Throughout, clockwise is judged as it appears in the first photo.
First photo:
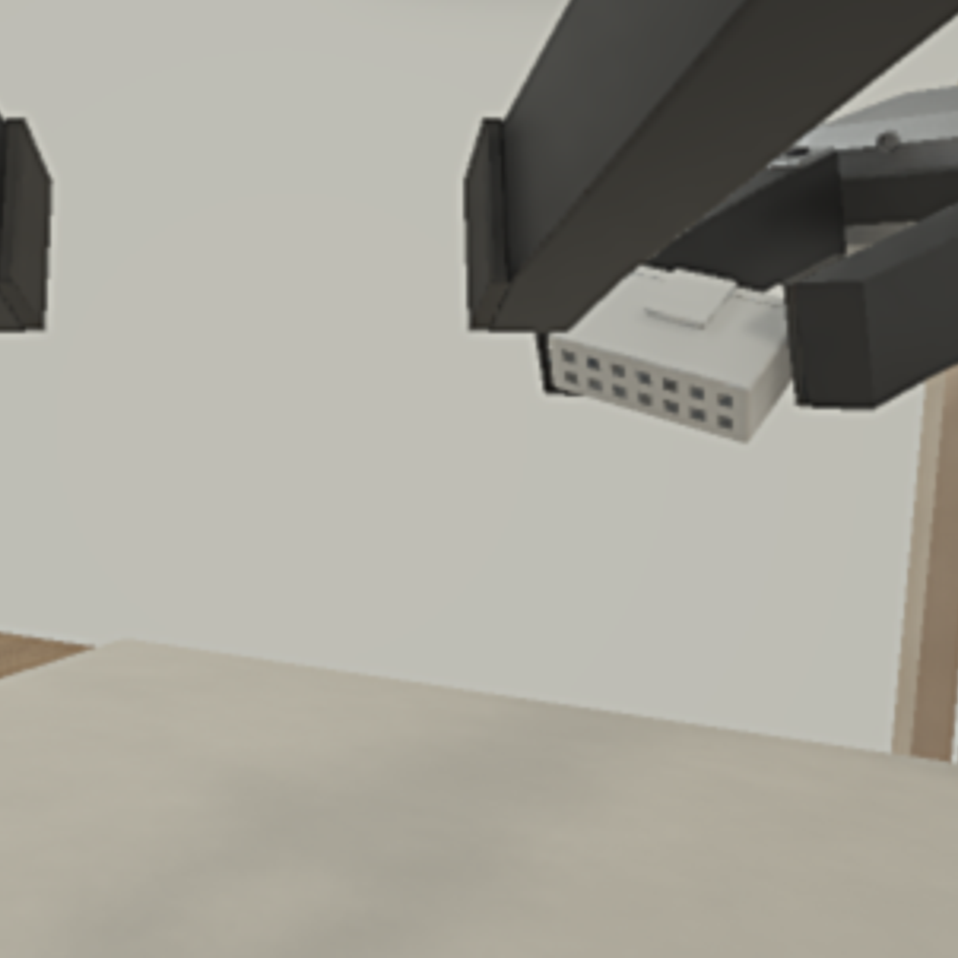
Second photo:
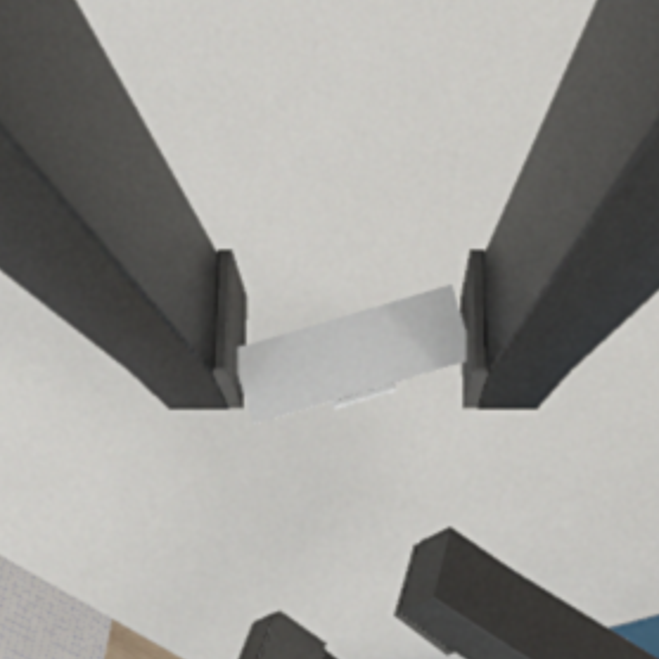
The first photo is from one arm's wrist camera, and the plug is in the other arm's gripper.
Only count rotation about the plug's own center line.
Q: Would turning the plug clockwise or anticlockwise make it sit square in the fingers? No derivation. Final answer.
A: Anticlockwise
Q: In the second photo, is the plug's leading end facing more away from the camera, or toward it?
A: Away
